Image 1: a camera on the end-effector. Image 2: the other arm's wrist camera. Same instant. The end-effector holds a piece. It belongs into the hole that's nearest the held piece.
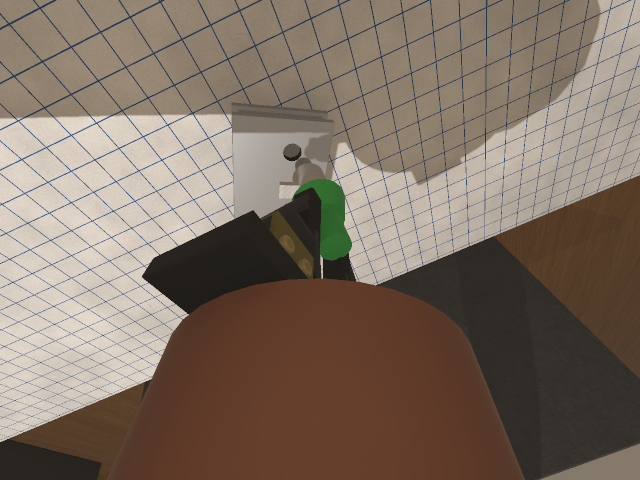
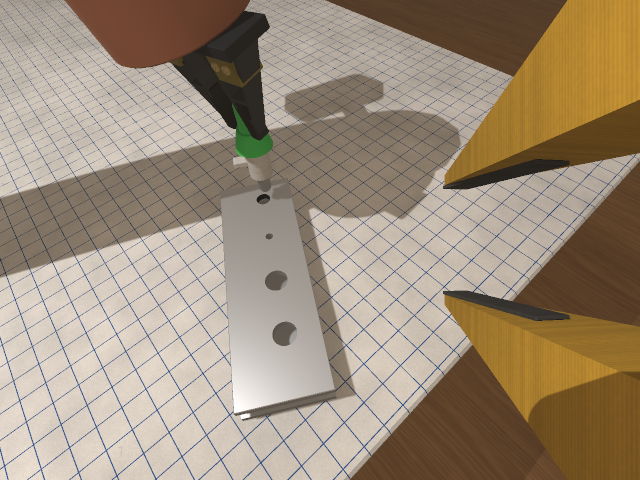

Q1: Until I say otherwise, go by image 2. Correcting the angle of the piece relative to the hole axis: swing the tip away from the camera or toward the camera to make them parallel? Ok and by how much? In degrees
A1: 0 degrees
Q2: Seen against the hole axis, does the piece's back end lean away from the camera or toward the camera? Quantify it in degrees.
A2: 0 degrees
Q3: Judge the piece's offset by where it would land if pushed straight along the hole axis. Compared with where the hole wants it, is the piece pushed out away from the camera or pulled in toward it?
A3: Pulled in
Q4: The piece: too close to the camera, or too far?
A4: Too close
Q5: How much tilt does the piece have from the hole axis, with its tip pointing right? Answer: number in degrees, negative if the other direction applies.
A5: 0
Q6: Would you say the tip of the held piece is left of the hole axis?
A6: no
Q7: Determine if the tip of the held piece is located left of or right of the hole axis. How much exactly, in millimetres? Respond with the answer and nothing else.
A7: right, 3.7 mm
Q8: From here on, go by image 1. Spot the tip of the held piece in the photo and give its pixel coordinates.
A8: (302, 163)
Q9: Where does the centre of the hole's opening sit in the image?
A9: (292, 152)
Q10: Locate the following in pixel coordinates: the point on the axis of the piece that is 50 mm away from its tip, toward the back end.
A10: (323, 217)
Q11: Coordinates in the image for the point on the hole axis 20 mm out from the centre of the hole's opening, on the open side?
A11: (298, 169)
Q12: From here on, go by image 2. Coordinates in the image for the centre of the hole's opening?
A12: (263, 199)
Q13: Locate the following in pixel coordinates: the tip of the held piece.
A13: (265, 188)
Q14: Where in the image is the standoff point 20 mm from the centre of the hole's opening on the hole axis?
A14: (257, 179)
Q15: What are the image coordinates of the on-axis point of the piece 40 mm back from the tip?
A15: (254, 144)
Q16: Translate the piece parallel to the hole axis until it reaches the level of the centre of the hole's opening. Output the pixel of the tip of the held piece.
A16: (268, 199)
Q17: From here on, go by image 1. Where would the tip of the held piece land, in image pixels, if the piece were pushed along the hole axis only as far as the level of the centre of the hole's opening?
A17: (299, 154)
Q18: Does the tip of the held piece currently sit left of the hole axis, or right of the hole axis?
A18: right
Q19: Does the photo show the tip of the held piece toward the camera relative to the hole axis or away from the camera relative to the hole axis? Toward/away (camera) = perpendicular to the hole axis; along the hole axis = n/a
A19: away
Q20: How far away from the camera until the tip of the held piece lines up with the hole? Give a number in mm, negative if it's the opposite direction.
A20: -2.5
